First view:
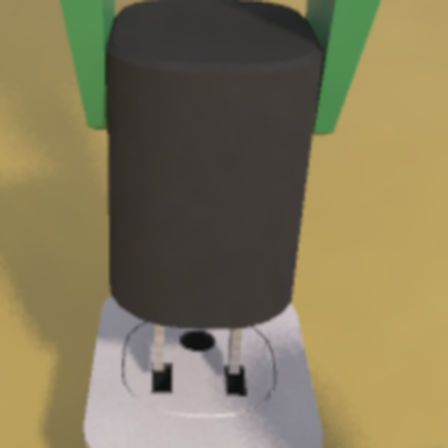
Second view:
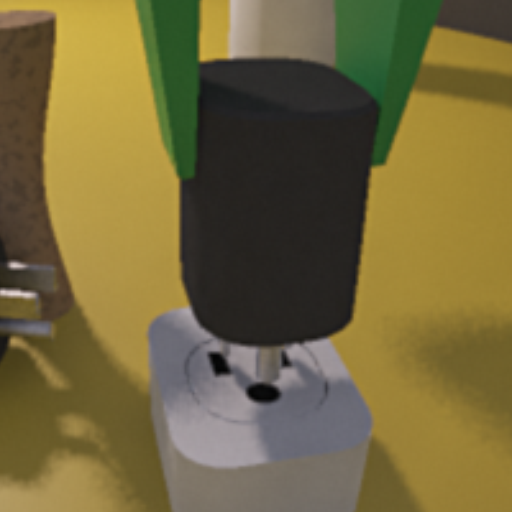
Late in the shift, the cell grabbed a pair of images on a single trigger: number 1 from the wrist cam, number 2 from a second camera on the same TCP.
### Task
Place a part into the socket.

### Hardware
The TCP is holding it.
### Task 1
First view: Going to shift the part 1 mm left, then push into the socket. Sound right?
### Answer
Not yet. That move goes the wrong way. Shift the part 1 mm right. Then guide it straight in.
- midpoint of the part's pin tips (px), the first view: (195, 343)
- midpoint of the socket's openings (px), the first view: (198, 360)
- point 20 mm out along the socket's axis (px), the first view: (203, 265)
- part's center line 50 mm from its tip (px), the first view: (210, 67)
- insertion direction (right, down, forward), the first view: [0.00, 0.86, 0.51]
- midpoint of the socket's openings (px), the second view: (255, 374)
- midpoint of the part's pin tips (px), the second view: (259, 359)
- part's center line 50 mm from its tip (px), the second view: (272, 115)
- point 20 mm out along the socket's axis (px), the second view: (260, 289)
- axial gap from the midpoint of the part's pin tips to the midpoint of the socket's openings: 4 mm
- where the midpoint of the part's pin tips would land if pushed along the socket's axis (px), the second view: (258, 374)
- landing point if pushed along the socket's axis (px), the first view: (194, 360)
